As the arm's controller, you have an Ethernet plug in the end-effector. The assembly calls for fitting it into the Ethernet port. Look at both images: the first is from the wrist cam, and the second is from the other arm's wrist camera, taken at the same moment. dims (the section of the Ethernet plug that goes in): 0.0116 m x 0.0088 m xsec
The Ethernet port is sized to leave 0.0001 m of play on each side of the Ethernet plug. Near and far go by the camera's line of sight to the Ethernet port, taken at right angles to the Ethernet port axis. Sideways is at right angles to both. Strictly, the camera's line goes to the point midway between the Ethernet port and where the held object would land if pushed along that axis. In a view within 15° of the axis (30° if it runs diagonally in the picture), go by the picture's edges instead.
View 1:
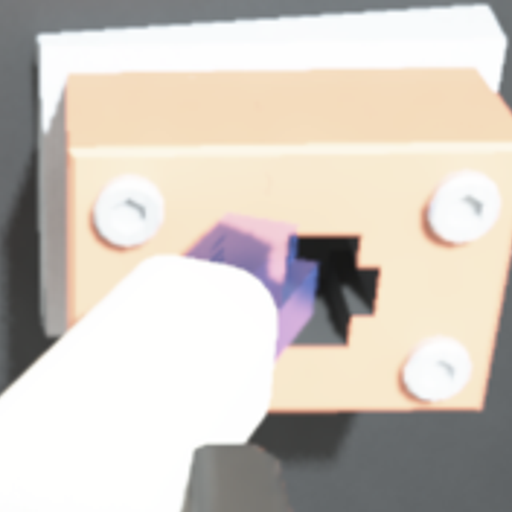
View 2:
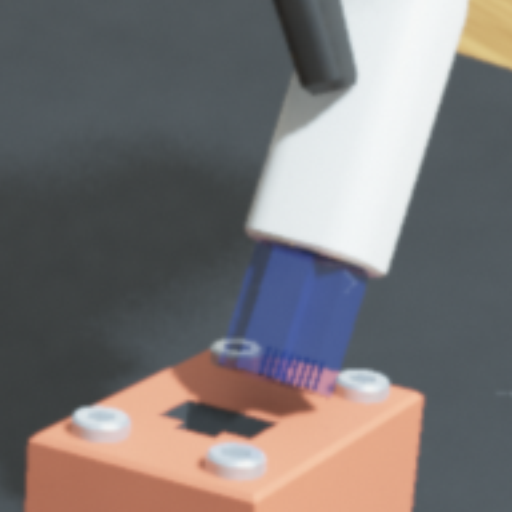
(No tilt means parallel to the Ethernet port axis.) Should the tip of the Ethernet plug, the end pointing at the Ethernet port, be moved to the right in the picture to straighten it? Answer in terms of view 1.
No
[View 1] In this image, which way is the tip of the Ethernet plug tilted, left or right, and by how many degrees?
Right, 23 degrees
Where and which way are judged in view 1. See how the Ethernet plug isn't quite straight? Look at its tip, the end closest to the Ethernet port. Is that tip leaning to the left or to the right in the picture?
Right
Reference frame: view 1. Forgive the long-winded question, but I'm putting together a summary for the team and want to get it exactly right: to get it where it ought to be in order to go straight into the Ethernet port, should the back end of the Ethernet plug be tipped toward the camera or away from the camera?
Away
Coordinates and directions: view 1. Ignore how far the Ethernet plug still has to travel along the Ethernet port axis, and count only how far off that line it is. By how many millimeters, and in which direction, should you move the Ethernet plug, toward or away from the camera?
5.2 mm away from the camera
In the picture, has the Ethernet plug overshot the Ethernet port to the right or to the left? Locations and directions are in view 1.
It has overshot to the left.
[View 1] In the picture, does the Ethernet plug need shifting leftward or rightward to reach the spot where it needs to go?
It needs shifting rightward.
